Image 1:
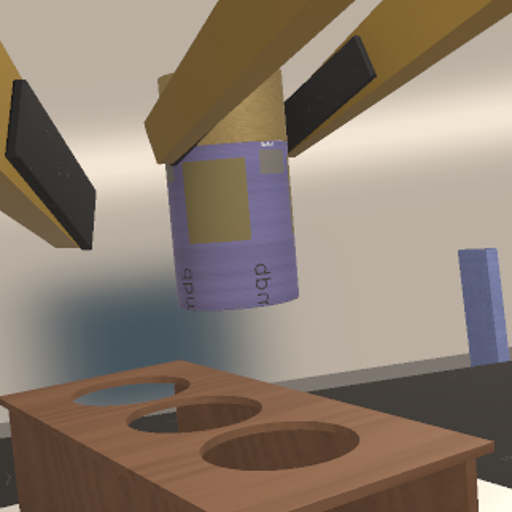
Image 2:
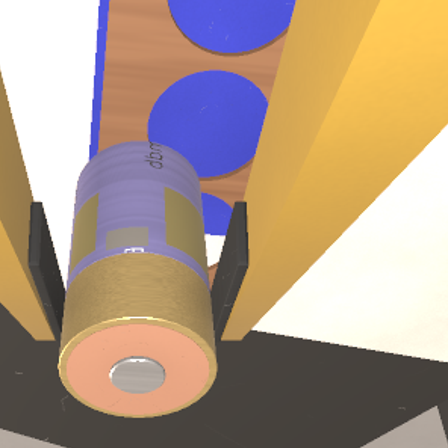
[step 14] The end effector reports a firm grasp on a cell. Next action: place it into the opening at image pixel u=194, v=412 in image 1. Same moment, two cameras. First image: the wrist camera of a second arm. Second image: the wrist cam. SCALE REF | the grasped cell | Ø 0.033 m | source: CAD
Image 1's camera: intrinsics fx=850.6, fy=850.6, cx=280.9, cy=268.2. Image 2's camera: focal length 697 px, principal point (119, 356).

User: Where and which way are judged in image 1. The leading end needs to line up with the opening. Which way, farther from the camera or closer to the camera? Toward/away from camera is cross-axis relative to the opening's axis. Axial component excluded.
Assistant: closer

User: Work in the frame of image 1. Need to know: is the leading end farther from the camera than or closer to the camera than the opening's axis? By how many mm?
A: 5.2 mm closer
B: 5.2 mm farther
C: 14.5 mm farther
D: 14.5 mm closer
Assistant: C

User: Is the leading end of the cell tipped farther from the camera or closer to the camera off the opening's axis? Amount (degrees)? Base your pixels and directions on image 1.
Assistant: 0.0°

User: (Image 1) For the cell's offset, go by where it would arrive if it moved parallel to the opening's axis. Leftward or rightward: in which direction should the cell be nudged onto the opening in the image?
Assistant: Leftward

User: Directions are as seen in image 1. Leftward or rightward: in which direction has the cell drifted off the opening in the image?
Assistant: Rightward

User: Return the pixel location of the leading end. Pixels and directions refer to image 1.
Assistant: (239, 301)

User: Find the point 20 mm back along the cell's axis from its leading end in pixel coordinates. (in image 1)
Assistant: (232, 228)

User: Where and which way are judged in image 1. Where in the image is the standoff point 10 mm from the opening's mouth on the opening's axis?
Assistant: (190, 374)

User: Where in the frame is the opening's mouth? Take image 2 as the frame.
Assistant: (209, 129)

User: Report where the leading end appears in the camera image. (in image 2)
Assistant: (138, 194)

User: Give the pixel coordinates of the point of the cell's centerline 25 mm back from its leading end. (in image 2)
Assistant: (138, 257)

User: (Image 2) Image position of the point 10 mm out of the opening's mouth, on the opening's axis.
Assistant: (211, 149)

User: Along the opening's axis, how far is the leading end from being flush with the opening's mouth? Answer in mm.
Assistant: 25.7 mm

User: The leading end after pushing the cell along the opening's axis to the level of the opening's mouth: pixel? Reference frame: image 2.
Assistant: (138, 140)

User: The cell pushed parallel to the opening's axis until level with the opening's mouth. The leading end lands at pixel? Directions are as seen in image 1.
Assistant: (247, 394)
